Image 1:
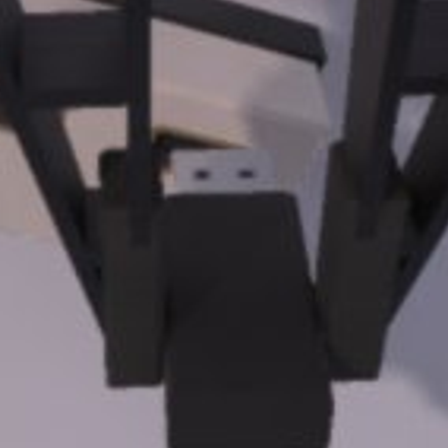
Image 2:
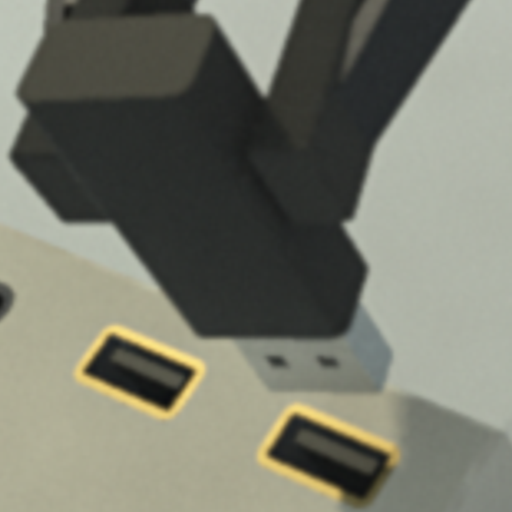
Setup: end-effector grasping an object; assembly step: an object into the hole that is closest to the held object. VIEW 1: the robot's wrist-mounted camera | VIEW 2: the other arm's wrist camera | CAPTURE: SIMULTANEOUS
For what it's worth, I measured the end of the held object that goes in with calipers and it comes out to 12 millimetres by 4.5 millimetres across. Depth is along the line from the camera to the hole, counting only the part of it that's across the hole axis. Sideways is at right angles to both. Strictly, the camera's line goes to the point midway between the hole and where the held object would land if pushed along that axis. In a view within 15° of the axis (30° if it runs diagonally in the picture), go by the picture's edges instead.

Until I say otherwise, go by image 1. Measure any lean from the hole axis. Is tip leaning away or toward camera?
away
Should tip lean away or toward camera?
toward
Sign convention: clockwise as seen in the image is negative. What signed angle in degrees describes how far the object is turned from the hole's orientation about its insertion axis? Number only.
20
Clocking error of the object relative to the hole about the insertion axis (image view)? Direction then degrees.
CCW 20 deg
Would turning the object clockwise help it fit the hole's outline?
Yes.
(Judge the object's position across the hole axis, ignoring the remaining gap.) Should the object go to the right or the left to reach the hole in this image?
The left
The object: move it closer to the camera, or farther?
Farther
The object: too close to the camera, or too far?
Too close
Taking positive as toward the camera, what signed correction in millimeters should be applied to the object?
-4 mm
